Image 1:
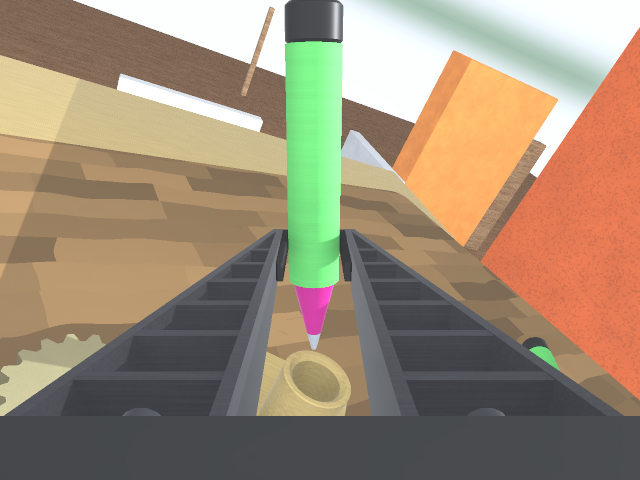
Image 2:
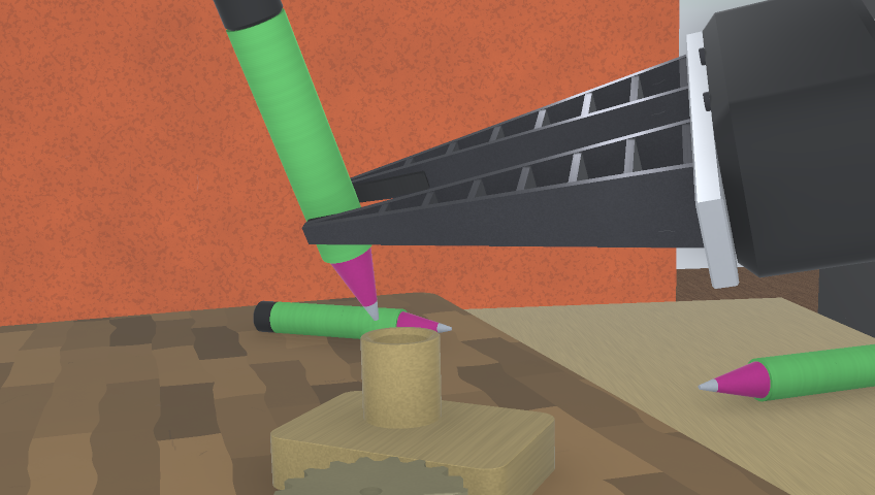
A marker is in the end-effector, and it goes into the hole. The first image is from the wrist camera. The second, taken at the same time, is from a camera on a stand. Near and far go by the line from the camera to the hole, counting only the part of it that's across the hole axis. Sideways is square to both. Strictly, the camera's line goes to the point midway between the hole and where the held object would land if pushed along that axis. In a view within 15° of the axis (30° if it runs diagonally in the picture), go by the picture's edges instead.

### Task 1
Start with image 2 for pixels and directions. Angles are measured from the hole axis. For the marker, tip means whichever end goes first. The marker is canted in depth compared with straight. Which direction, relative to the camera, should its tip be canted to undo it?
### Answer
Toward the camera
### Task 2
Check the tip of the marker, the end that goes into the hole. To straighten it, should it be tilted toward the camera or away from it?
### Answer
Toward the camera
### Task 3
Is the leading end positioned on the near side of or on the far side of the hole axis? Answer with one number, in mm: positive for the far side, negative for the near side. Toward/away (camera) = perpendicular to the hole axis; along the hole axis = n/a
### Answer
-2.2
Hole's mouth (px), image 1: [318, 377]
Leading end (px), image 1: [313, 348]
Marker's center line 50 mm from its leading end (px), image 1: [313, 219]
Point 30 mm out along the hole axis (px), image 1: [352, 317]
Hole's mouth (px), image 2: [400, 335]
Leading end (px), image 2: [376, 319]
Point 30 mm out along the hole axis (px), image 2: [397, 248]
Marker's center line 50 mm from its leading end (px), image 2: [324, 189]
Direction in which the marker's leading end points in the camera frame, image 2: [0.30, 0.85, 0.44]
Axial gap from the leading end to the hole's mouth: 6.4 mm
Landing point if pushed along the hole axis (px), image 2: [377, 337]
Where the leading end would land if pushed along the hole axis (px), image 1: [307, 360]
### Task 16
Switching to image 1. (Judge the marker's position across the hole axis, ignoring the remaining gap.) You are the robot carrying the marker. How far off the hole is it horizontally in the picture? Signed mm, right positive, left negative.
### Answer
-6.5 mm
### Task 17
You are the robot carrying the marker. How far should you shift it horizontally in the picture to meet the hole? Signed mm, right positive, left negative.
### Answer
+6.5 mm
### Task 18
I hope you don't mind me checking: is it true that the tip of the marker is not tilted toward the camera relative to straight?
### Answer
No
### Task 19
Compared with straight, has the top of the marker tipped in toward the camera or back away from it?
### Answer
It has tipped 4 degrees back away from the camera.
